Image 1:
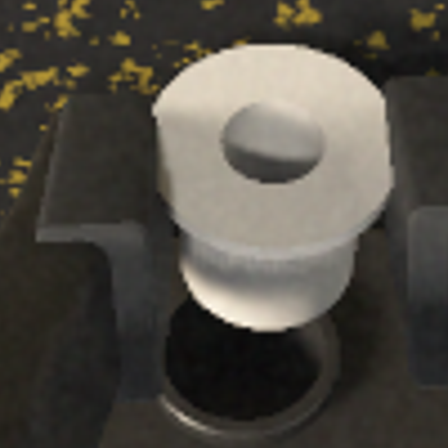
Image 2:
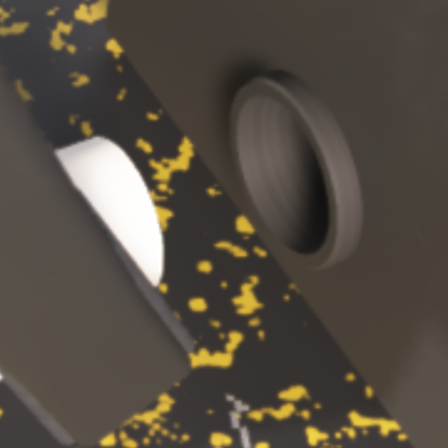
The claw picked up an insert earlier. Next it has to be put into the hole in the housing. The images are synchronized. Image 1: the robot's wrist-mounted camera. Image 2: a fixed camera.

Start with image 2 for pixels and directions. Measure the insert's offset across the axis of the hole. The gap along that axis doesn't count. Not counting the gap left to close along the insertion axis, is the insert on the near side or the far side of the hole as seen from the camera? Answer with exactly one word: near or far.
far

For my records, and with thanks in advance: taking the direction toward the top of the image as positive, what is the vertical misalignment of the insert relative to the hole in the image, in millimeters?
+2.4 mm
